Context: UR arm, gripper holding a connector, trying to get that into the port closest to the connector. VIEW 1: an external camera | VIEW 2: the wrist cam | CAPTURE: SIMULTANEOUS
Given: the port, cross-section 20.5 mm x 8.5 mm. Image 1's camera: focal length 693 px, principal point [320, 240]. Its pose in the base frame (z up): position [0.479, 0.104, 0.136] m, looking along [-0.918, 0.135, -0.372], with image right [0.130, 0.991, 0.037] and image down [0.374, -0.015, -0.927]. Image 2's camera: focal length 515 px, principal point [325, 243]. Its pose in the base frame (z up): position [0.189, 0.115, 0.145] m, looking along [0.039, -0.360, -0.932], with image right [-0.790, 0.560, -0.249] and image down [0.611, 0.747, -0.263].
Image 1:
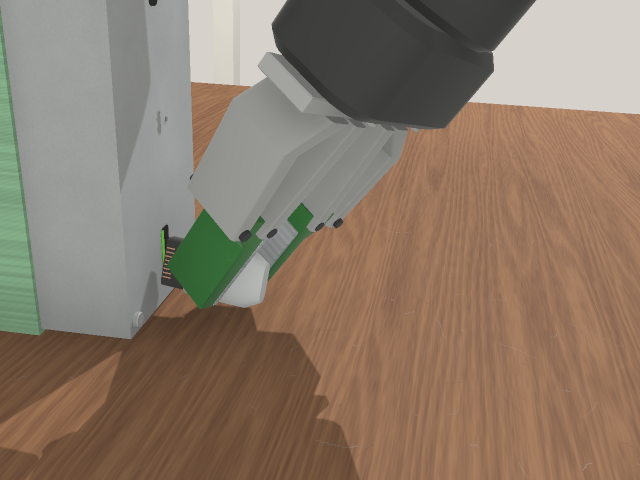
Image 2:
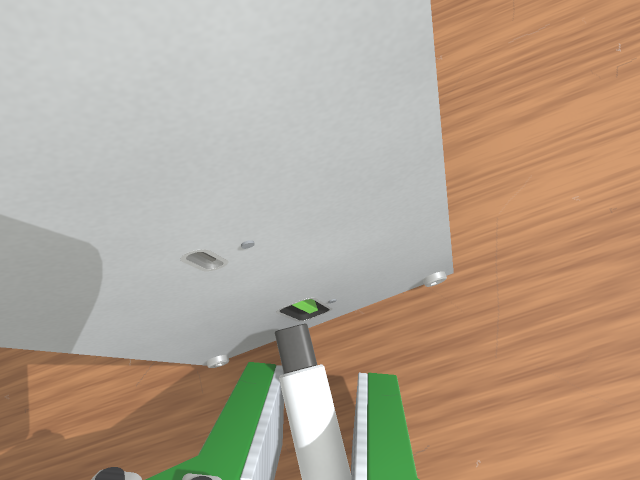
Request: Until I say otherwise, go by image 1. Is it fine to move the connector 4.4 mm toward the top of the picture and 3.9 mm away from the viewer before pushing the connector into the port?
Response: Not yet. Tilt the connector's rear end 7° toward the top of the picture and 2° away from the viewer, pivoting on its tip. Roll it 14° anticlockwise, as seen from its rear end. Then make that move, and slide it straight in.
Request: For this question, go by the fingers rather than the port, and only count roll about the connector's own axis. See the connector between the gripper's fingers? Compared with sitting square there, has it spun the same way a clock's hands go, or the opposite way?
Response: It has spun the same way as a clock's hands, by 3°.
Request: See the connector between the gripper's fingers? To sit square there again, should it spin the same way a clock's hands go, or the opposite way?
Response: It should spin the opposite way to a clock's hands, by 3°.
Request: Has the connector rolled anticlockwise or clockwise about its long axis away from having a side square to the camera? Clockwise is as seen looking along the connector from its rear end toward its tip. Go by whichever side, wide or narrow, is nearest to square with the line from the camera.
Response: Anticlockwise
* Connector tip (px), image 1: [167, 260]
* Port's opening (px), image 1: [165, 249]
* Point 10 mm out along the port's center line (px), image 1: [188, 251]
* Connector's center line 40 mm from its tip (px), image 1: [260, 282]
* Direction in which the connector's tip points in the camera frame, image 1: [-0.96, -0.21, 0.18]
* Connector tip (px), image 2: [292, 330]
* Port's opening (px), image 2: [305, 310]
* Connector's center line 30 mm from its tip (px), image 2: [322, 453]
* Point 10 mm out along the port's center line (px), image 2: [318, 349]
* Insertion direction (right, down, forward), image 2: [-0.31, -0.89, 0.33]
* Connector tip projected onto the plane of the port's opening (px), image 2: [289, 319]
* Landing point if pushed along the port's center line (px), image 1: [160, 259]
